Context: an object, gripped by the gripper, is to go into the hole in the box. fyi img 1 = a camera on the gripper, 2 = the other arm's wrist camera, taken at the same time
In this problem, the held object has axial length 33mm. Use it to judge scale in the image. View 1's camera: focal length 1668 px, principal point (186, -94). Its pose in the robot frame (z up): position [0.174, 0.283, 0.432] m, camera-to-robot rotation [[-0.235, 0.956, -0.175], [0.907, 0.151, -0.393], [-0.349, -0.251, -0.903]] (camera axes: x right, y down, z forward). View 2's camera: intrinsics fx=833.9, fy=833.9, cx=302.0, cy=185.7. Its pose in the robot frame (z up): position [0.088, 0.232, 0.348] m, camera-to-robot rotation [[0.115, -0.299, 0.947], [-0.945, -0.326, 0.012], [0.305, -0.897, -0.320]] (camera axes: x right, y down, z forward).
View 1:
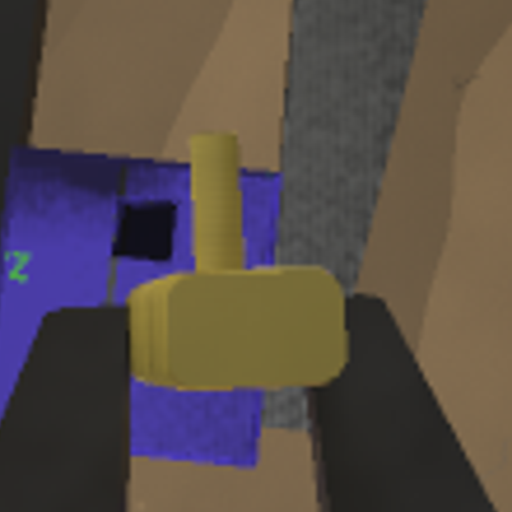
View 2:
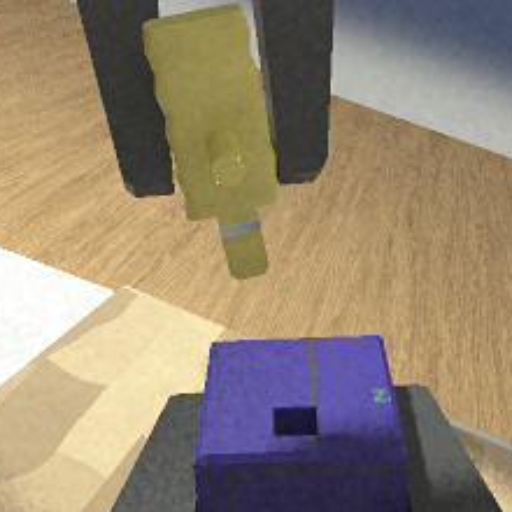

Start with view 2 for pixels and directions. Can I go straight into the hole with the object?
No. Swing the object's tail end 8.5° right, pivoting on its tip. Roll it 8.2° clockwise, as seen from its tail end. Move the object 4.8 mm right and 9.0 mm to the near side. Then slide it straight in.
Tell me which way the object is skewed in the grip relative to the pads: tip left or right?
Right
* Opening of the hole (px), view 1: (144, 228)
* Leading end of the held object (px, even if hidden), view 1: (187, 331)
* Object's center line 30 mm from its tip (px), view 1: (250, 328)
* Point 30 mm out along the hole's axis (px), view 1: (127, 197)
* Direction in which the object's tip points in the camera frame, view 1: [-0.13, 0.25, 0.96]
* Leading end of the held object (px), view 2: (249, 271)
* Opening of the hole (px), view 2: (295, 420)
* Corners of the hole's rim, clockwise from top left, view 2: (274, 408), (316, 406), (318, 434), (273, 435)
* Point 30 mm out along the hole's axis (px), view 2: (287, 196)
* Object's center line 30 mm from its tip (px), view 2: (197, 39)
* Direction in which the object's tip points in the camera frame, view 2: [0.17, 0.91, 0.37]
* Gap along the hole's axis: 16.4 mm
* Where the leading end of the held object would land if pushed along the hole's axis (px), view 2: (256, 380)
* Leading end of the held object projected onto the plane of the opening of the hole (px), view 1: (190, 334)
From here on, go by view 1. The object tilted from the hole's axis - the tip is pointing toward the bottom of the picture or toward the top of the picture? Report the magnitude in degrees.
Up, 0.6°
